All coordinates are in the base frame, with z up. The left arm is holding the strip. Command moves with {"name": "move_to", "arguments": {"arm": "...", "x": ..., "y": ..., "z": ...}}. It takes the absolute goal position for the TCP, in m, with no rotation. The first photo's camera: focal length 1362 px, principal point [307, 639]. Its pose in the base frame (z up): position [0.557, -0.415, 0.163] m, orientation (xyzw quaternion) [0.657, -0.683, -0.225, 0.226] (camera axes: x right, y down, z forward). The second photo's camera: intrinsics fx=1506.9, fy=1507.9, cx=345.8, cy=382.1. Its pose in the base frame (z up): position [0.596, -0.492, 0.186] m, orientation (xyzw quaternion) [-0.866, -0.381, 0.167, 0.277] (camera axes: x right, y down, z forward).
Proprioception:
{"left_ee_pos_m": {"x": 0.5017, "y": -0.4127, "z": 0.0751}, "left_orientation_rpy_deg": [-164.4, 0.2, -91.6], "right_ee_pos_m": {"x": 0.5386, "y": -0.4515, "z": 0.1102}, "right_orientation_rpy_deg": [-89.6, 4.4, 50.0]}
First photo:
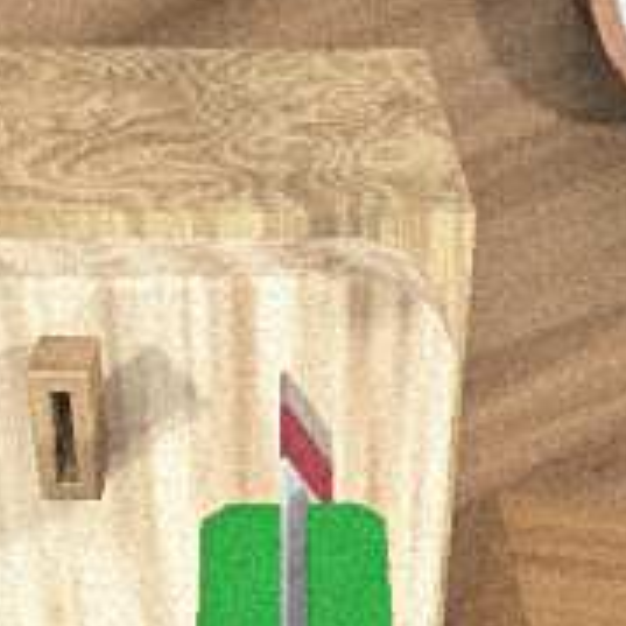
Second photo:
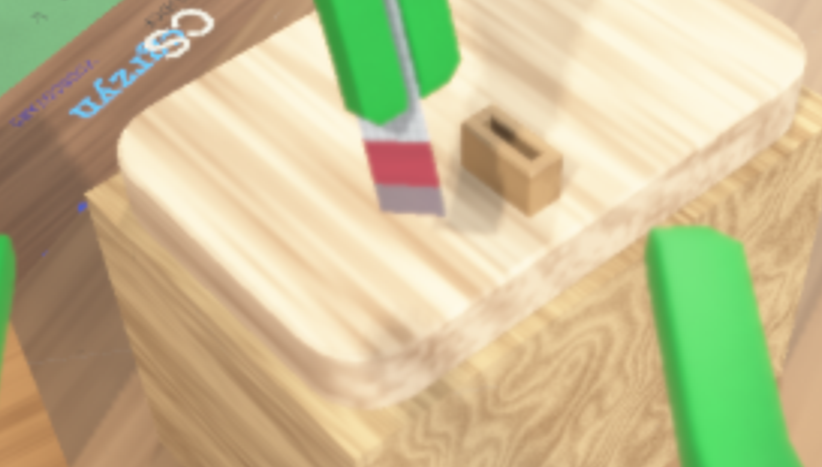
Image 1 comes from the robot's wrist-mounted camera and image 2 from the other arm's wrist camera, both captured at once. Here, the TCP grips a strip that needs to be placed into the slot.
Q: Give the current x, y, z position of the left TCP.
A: {"x": 0.5017, "y": -0.4127, "z": 0.0751}
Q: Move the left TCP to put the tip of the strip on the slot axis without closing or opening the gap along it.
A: {"name": "move_to", "arguments": {"arm": "left", "x": 0.4949, "y": -0.3902, "z": 0.0751}}
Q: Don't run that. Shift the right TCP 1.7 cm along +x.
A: {"name": "move_to", "arguments": {"arm": "right", "x": 0.5556, "y": -0.4515, "z": 0.1102}}
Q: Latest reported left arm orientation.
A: [-164.4, 0.2, -91.6]
